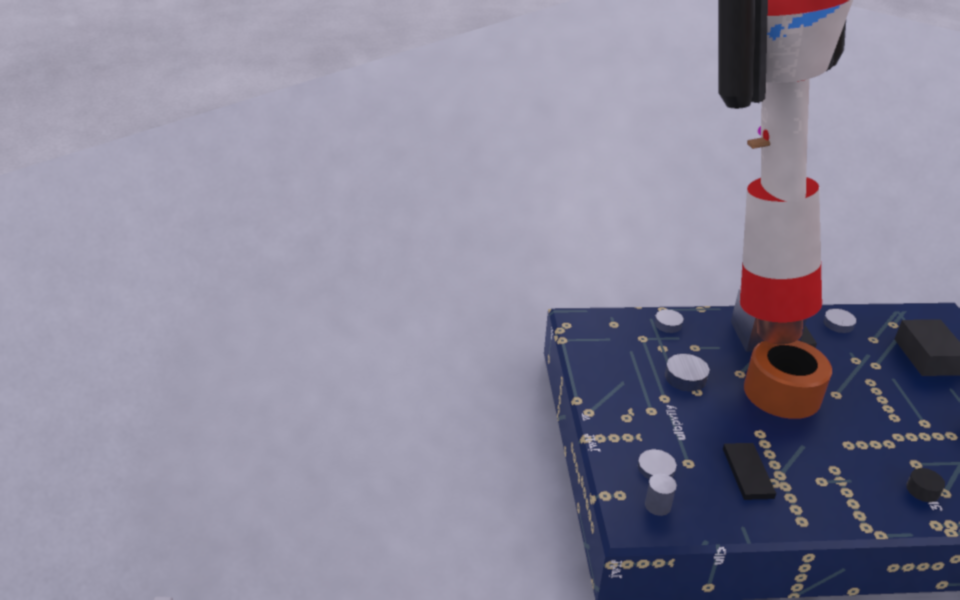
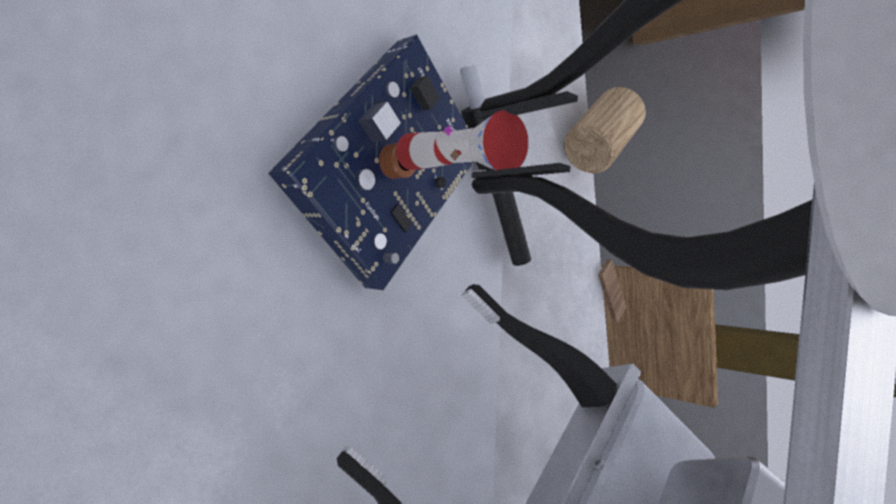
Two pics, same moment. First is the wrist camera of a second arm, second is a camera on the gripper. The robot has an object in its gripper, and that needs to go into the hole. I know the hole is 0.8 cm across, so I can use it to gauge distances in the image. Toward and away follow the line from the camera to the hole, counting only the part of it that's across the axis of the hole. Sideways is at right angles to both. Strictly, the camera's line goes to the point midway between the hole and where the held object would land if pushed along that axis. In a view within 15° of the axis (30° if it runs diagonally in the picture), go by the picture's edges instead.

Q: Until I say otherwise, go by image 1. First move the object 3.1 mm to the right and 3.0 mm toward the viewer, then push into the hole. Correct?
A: No. Tilt the object's rear end 12.0 degrees to the right, pivoting on its tip. Then make that move, and push it straight in.
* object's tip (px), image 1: (779, 333)
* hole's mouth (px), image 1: (792, 360)
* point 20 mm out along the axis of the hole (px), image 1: (824, 256)
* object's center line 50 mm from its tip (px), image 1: (785, 26)
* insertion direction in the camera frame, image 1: [-0.03, 0.82, 0.57]
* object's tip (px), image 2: (402, 152)
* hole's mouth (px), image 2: (405, 159)
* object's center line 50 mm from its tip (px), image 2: (497, 143)
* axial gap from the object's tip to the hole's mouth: 2.4 mm
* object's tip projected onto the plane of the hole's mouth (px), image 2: (397, 153)
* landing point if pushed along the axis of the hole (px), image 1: (776, 344)
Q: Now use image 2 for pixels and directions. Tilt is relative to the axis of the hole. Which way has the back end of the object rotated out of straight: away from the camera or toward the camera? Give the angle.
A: Toward the camera, 12.0°
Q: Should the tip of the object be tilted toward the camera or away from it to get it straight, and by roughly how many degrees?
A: Toward the camera, 12.0°
